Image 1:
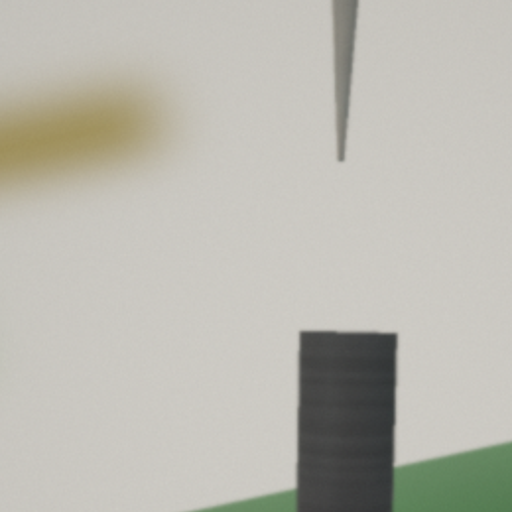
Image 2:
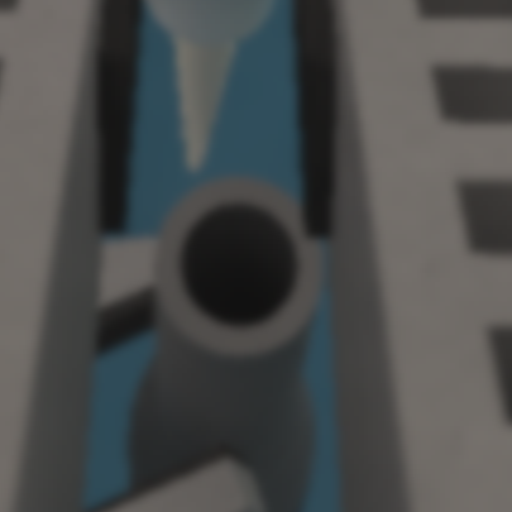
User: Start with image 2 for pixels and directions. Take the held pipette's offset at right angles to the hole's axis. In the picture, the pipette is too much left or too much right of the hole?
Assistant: Too much left
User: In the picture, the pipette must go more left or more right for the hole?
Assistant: More right
